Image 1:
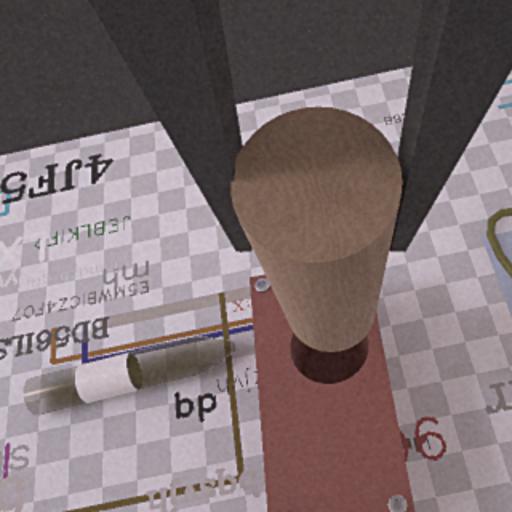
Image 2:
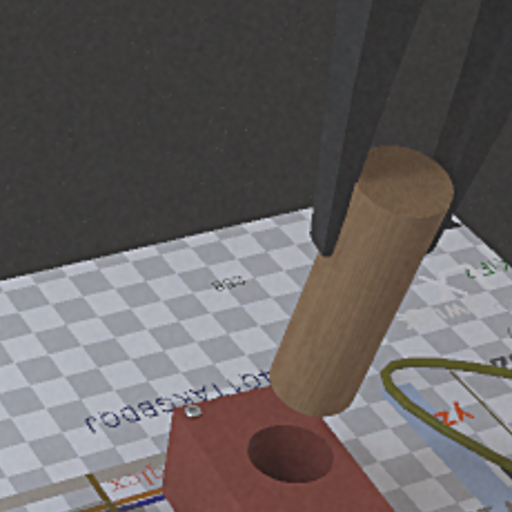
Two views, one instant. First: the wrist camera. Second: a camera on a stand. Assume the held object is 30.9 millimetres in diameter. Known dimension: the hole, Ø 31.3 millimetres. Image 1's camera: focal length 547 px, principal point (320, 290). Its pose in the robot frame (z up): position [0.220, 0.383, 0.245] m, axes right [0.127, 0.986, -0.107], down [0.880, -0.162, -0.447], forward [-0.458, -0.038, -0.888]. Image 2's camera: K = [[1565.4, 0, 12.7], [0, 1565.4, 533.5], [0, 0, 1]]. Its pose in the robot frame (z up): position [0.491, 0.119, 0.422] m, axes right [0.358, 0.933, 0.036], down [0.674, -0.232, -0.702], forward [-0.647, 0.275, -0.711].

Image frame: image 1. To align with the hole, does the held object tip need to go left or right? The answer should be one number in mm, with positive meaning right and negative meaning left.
-3.9

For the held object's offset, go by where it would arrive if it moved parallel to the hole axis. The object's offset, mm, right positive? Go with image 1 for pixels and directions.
3.9 mm

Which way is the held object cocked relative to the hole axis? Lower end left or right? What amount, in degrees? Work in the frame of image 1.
1 degree left

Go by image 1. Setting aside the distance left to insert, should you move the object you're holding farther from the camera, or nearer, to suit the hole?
Nearer

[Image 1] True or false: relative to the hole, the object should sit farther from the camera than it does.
False

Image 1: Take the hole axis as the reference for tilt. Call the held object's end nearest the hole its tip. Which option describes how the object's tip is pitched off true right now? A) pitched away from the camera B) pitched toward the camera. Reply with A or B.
A

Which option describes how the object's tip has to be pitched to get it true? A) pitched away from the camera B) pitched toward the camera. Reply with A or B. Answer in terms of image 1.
B
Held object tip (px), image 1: (331, 307)
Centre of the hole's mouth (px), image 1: (329, 345)
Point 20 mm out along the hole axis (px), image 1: (324, 325)
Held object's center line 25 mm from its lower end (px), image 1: (328, 287)
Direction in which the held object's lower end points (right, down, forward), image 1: [0.05, 0.27, 0.96]
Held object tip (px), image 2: (312, 382)
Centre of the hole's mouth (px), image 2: (290, 453)
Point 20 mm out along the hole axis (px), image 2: (299, 411)
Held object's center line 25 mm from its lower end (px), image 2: (334, 334)
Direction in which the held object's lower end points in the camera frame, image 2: [-0.14, 0.56, 0.81]
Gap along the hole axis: 31.3 mm
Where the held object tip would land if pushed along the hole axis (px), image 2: (297, 448)
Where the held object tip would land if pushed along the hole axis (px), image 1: (338, 340)
